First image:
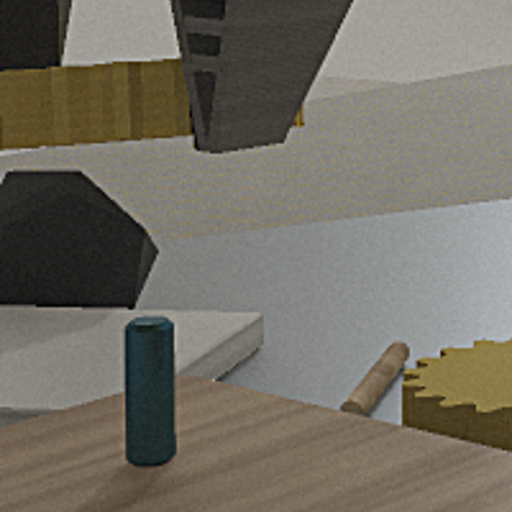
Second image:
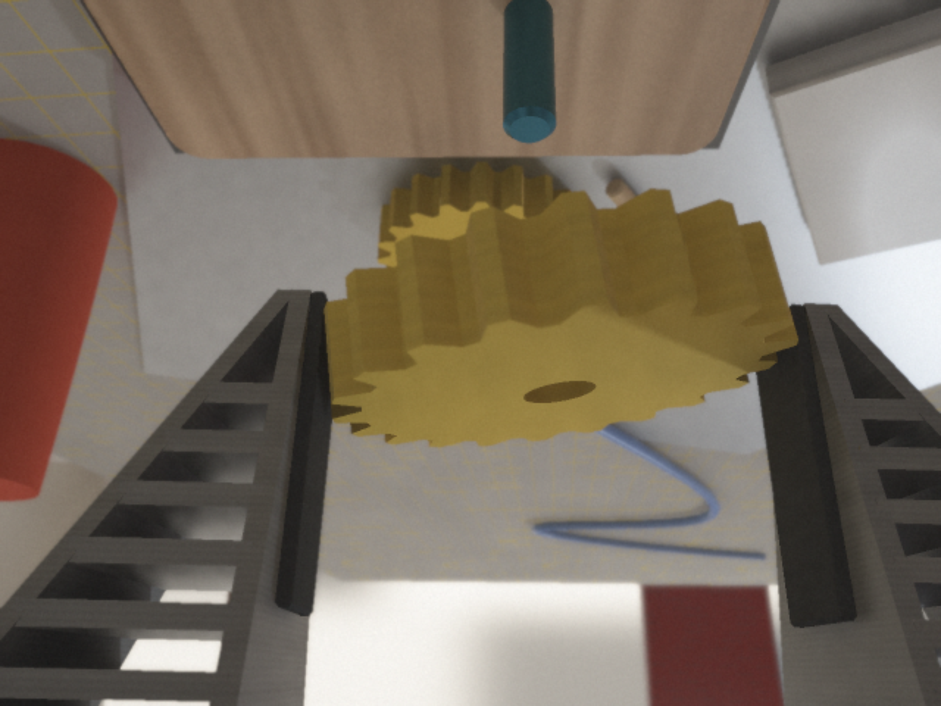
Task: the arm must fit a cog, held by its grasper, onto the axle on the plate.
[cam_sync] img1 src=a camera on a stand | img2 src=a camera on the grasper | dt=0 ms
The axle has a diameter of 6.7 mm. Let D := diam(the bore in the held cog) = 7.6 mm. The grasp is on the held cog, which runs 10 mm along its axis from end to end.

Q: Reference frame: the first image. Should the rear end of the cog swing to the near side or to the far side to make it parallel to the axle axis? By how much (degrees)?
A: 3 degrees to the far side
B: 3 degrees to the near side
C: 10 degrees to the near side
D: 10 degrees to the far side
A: C
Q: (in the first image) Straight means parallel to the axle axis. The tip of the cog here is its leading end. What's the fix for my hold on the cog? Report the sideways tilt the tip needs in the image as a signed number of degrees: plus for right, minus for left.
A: -2°
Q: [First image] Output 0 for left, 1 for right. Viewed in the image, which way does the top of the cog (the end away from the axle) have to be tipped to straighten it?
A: 1
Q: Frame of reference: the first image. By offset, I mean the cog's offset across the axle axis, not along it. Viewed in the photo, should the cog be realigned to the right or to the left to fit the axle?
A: Right
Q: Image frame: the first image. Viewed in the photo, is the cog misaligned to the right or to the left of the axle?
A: Left
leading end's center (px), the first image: (128, 139)
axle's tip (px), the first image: (148, 320)
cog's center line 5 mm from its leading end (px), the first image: (126, 103)
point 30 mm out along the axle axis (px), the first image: (145, 105)
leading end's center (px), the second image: (544, 306)
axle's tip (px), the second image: (529, 130)
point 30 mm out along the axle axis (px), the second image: (532, 352)
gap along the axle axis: 25.4 mm
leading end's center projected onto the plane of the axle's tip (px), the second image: (540, 119)
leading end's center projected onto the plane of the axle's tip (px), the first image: (131, 322)
